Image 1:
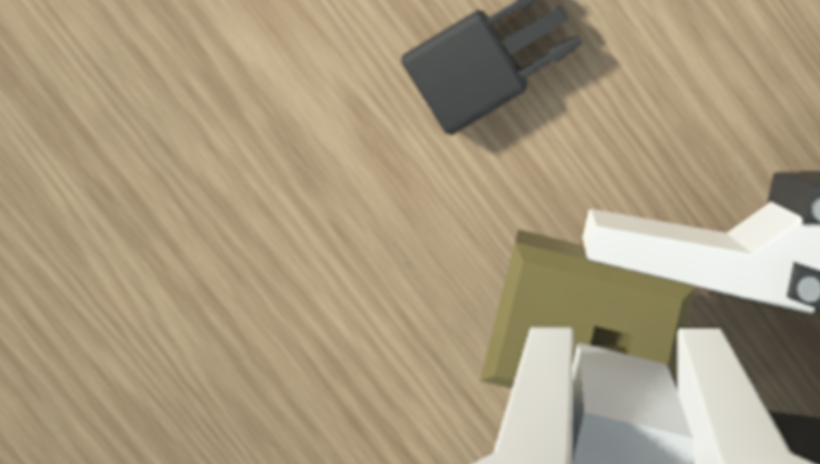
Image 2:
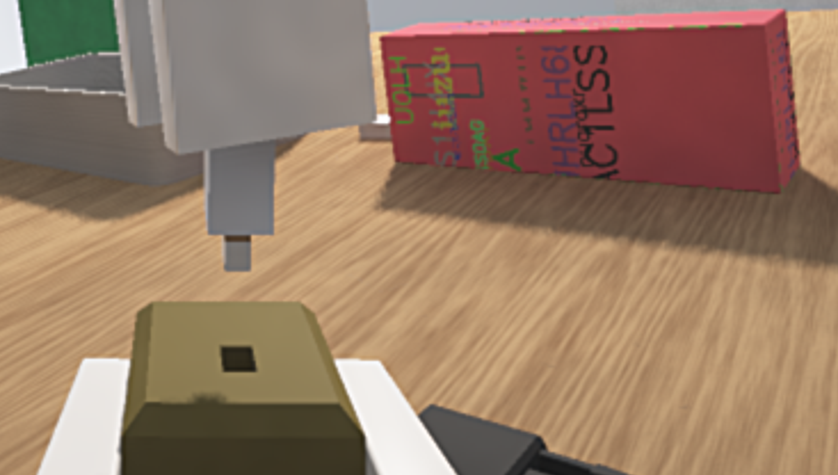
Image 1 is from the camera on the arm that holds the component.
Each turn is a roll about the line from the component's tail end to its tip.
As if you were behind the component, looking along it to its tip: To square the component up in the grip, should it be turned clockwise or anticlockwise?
Anticlockwise
